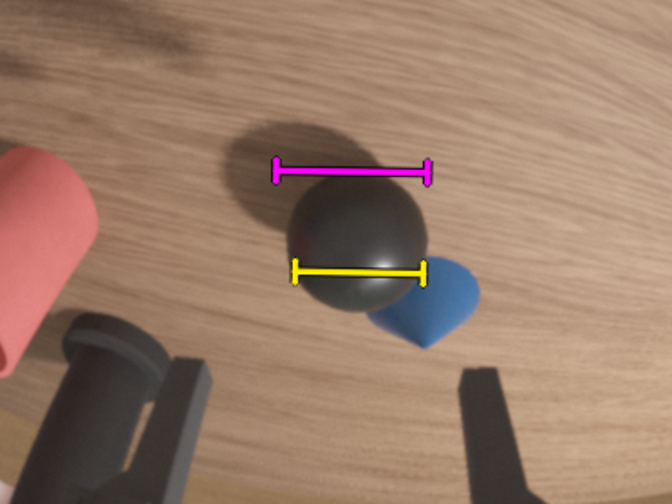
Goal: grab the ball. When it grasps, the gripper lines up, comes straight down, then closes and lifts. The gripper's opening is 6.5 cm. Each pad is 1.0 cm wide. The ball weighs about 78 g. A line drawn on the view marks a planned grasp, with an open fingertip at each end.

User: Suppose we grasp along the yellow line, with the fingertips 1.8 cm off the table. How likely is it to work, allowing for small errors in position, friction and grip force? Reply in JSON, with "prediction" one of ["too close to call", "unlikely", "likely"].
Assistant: {"prediction": "unlikely"}
